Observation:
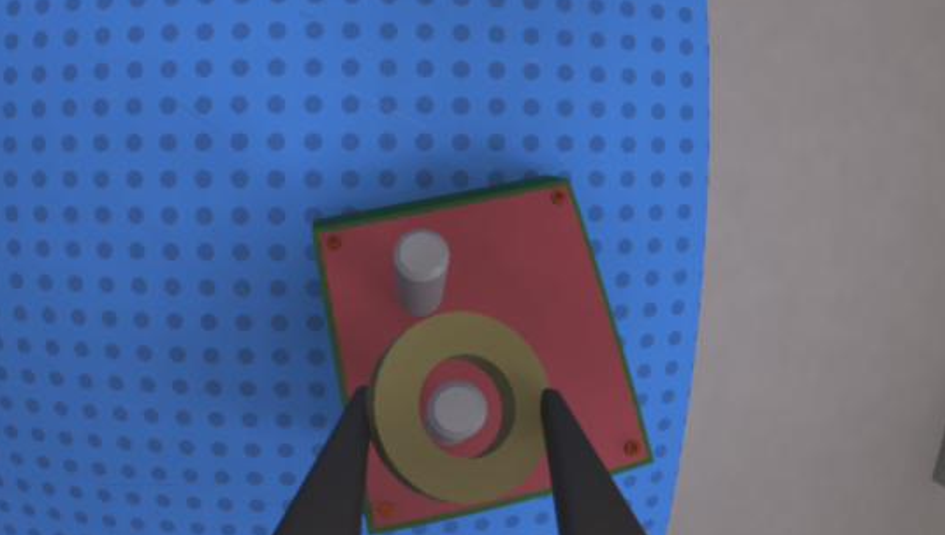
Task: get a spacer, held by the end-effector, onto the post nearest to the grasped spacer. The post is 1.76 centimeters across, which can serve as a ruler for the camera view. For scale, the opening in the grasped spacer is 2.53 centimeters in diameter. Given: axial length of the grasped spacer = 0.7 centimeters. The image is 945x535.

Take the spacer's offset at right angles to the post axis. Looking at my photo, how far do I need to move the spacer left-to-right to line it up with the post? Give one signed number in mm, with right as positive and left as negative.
+3 mm

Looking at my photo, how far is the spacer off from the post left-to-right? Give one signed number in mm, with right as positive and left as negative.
-3 mm

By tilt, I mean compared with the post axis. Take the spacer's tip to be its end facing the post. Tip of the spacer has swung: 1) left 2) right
1

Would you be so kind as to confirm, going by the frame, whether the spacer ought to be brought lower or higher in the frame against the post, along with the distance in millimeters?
Higher, 3 mm

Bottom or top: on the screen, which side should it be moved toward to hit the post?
top
